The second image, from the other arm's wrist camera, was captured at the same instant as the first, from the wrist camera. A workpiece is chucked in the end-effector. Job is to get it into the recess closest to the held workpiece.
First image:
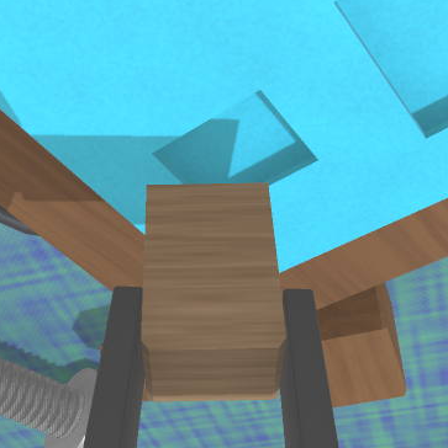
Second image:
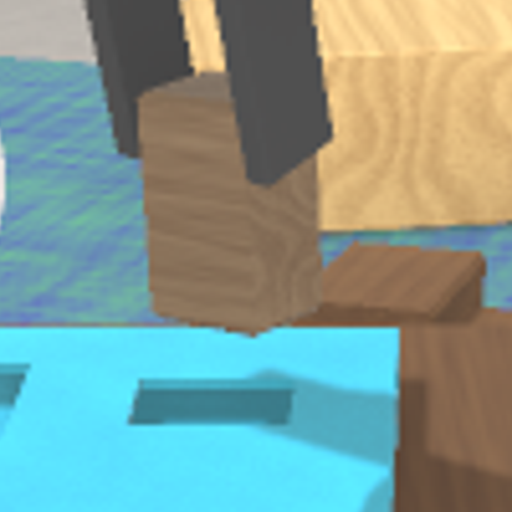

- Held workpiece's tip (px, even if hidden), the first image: (207, 212)
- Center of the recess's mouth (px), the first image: (235, 156)
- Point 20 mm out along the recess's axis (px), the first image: (236, 249)
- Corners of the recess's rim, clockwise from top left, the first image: (151, 153), (260, 89), (318, 160), (213, 214)
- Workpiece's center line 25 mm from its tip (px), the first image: (212, 349)
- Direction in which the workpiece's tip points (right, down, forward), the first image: [-0.01, -0.75, 0.66]
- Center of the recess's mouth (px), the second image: (212, 400)
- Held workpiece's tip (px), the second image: (237, 314)
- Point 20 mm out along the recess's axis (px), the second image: (209, 252)
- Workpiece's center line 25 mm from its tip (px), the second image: (226, 119)
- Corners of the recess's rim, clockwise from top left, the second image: (139, 377), (295, 377), (288, 424), (126, 424)
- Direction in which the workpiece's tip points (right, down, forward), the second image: [0.10, 0.89, 0.45]
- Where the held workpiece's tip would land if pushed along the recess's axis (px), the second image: (238, 407)
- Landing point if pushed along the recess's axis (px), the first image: (208, 157)
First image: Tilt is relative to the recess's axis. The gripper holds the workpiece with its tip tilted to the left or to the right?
The tip is tilted to the left.
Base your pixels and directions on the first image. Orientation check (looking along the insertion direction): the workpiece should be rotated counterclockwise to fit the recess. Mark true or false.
True
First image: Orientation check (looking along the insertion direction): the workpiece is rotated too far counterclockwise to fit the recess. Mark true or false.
False
